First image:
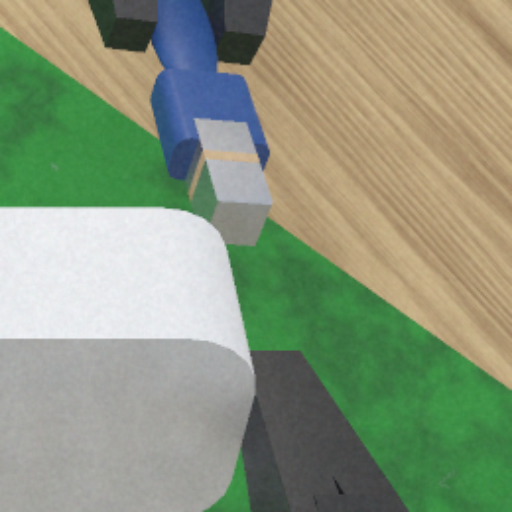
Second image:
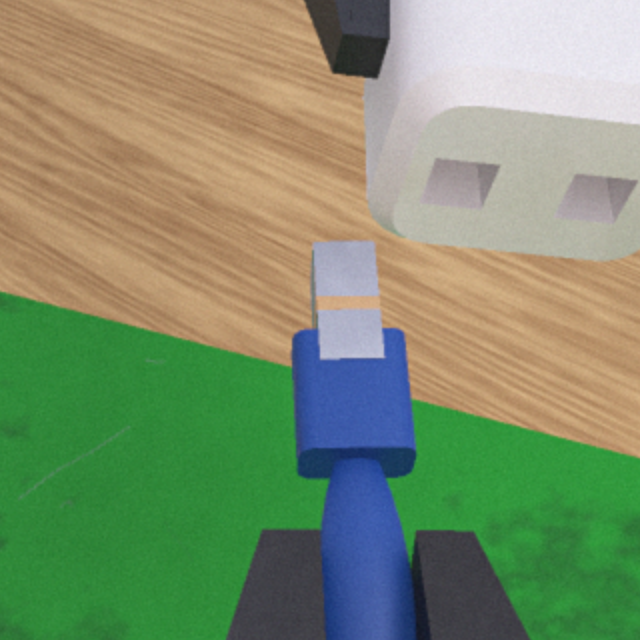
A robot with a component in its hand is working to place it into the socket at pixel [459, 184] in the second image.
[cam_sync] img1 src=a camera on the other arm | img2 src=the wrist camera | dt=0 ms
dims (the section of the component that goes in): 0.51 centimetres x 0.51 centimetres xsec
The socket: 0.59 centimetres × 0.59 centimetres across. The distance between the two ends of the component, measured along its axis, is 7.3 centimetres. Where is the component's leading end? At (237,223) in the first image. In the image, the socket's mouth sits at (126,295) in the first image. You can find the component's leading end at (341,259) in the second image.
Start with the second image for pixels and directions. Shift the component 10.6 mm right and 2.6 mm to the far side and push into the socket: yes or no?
No. Tilt the component's tail end 2.1° left, pivoting on its tip. Turn it 7.2° clockwise, as seen from its tail end. Then make that move, and push it straight in.
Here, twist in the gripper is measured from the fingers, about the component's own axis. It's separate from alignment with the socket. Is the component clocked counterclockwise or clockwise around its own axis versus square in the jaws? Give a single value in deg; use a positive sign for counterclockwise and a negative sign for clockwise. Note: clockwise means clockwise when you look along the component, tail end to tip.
-0.8
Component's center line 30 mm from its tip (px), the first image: (181,35)
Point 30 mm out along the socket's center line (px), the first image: (96,85)
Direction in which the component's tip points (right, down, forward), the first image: [0.04, 0.73, -0.68]
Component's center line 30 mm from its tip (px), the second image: (365,578)
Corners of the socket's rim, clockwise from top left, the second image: (436,157), (500,165), (481,209), (419,203)
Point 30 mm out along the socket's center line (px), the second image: (482,475)
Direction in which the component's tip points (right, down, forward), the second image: [-0.03, -0.89, 0.45]
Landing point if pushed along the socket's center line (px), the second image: (338,174)
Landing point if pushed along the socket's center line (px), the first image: (254,299)
